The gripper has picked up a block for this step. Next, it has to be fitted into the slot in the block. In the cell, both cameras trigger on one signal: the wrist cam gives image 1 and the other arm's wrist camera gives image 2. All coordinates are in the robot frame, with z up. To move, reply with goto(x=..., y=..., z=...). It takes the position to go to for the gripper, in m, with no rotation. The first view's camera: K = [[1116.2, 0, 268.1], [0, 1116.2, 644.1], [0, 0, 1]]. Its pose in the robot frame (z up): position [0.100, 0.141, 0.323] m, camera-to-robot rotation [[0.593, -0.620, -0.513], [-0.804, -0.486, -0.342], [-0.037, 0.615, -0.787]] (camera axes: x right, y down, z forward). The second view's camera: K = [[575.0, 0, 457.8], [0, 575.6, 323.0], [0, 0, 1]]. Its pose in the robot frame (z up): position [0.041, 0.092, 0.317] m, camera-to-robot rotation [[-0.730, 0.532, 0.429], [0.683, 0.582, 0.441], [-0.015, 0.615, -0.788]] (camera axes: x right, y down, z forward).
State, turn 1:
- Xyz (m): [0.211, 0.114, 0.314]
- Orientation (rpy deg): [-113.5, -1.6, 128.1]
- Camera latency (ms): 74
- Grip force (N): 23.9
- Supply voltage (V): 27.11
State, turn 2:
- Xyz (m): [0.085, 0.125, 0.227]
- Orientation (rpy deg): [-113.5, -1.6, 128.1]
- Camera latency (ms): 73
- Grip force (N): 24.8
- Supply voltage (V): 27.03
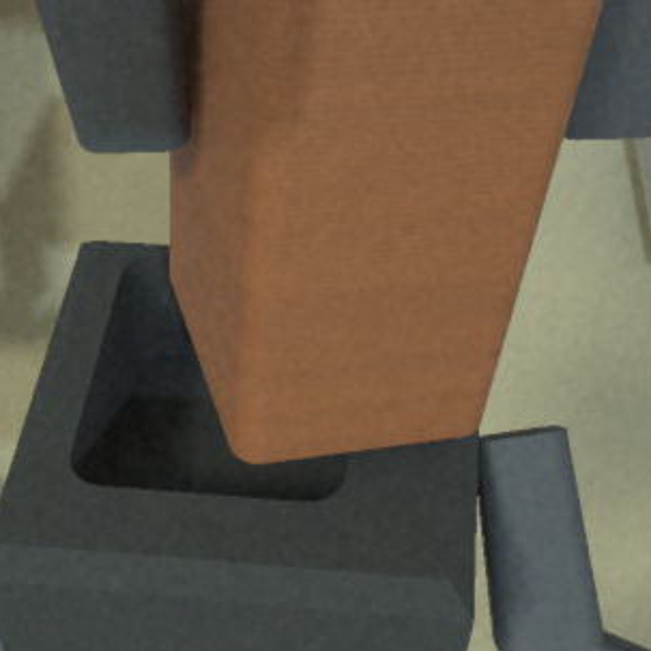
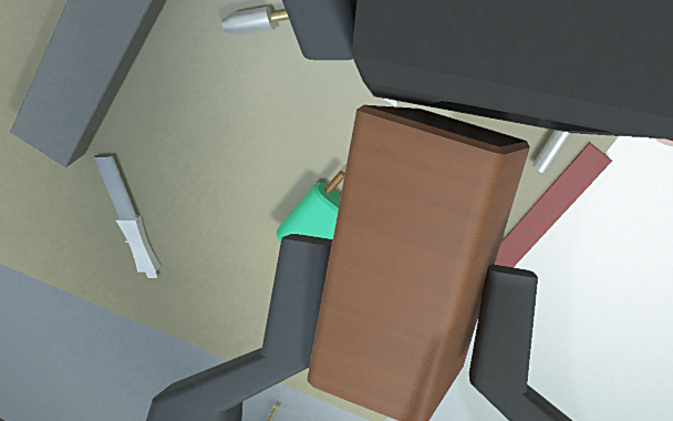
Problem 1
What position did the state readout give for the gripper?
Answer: [0.085, 0.125, 0.227]

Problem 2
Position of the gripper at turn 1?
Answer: [0.211, 0.114, 0.314]

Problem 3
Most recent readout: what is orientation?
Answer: [-113.5, -1.6, 128.1]
